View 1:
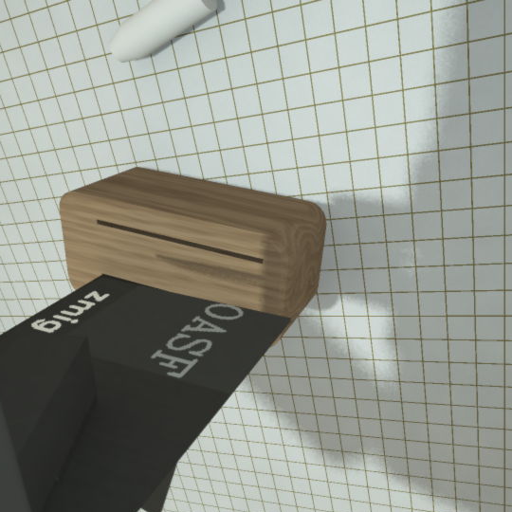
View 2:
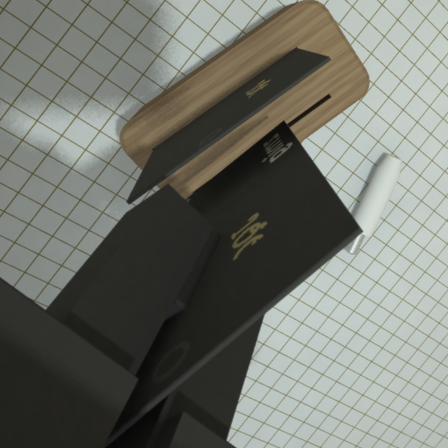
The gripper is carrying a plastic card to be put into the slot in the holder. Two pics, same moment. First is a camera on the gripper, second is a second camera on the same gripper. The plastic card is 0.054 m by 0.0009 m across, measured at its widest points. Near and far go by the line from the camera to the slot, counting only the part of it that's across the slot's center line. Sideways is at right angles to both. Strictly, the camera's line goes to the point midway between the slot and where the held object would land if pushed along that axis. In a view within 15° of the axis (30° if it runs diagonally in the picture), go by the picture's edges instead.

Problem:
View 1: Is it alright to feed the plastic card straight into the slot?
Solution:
No. Roll the plastic card 3° clockwise, as seen from its back end. Shift the plastic card 1.46 cm toward the top of the picture and 0.92 cm away from the viewer. Then guide it straight in.
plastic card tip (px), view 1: (191,297)
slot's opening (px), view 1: (175,240)
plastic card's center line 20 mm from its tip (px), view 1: (147,333)
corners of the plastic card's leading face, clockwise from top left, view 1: (107,277), (285,316), (285,319), (107,280)
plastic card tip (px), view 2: (210,181)
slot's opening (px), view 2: (262,144)
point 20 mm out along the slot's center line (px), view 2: (268,158)
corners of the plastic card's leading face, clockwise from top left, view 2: (136,238), (279,123), (282,125), (139,240)
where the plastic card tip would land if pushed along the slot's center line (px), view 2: (211,163)
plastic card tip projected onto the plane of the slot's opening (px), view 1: (227,268)
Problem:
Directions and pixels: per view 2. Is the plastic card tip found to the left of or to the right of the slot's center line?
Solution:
left
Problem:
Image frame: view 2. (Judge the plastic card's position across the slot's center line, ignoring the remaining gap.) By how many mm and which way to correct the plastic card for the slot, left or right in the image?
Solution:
16.5 mm right
